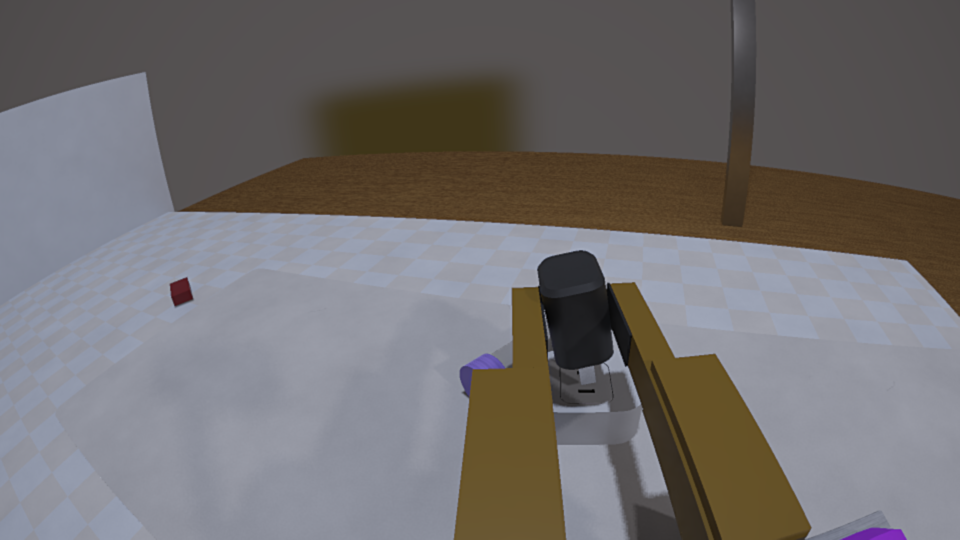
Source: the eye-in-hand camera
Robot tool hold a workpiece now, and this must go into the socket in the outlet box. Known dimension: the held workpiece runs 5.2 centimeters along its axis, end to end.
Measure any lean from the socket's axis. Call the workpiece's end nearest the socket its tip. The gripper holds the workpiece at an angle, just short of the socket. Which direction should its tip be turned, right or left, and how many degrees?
Left, 10 degrees
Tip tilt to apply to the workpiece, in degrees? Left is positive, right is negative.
+10°
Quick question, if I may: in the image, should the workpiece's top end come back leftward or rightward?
It should come back 10° rightward.
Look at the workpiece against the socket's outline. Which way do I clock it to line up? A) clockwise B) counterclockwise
A
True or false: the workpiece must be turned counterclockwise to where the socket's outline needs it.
False
